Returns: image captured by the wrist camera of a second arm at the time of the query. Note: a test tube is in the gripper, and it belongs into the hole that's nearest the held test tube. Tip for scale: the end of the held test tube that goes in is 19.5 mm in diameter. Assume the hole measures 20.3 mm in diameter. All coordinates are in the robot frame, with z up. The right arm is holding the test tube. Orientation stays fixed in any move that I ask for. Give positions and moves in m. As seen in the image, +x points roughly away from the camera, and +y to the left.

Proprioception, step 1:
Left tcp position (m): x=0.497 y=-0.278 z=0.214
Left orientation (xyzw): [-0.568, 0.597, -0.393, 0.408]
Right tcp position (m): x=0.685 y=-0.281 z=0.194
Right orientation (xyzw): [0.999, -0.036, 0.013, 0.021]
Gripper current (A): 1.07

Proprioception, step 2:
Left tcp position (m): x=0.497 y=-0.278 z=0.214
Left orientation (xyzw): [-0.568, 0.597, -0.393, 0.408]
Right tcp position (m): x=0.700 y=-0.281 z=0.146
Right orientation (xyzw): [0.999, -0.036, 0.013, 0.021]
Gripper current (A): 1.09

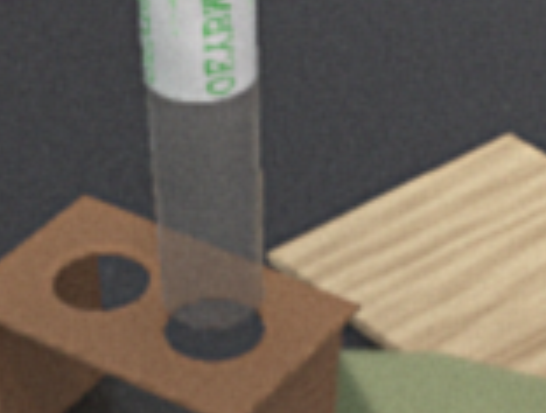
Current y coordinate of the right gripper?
-0.281
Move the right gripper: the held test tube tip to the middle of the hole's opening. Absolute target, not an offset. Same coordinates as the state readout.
x=0.700 y=-0.281 z=0.140
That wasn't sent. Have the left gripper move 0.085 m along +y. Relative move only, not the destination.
x=0.000 y=0.085 z=0.000
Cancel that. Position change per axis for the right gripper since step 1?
x=0.015 y=0.000 z=-0.048
